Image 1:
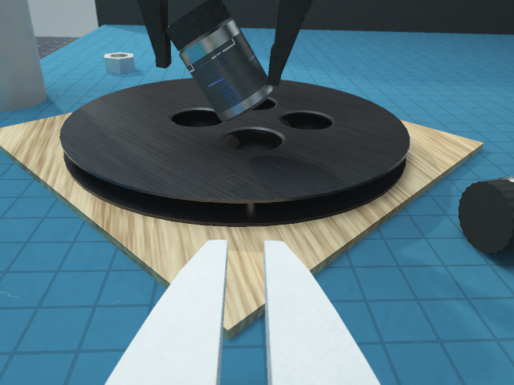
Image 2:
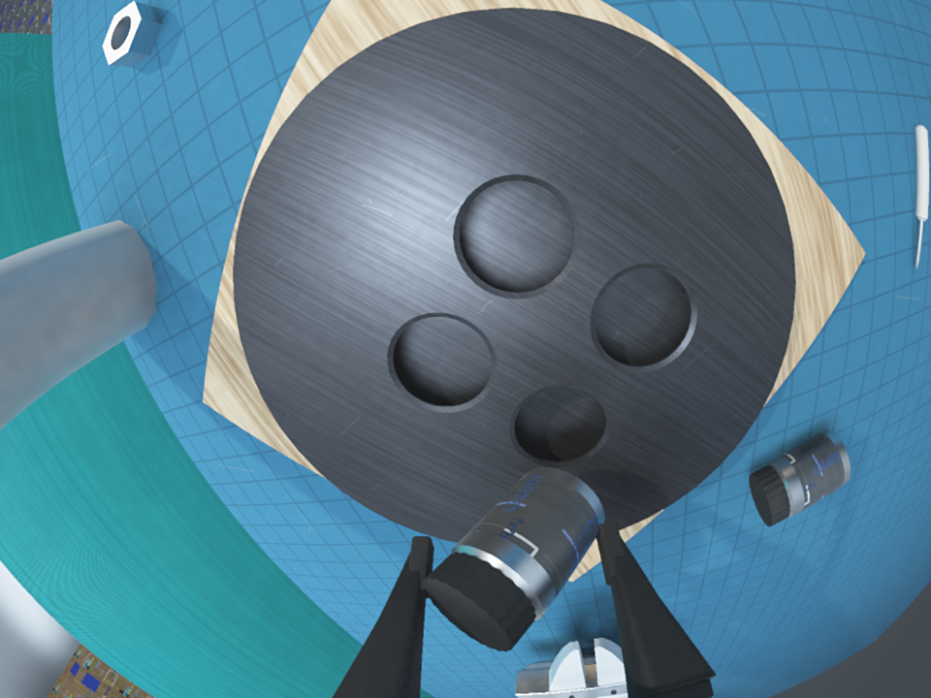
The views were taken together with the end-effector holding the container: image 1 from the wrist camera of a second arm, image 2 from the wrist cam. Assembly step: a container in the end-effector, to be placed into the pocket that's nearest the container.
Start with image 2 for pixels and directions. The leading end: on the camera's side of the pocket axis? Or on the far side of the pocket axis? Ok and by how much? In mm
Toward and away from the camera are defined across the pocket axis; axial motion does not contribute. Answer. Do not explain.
Far side, 15.1 mm
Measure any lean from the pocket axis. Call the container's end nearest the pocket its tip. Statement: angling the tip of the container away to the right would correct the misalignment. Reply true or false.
false
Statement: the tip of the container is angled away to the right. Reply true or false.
true
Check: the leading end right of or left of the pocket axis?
Left
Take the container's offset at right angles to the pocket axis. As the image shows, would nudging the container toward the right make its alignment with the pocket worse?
No
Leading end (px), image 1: (248, 106)
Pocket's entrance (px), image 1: (252, 138)
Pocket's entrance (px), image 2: (560, 429)
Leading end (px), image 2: (563, 501)
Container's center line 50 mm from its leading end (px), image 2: (480, 600)
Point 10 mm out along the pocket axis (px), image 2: (563, 444)
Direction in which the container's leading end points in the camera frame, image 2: [0.64, -0.38, 0.67]
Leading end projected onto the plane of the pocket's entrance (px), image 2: (558, 458)
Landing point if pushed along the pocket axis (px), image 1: (247, 147)
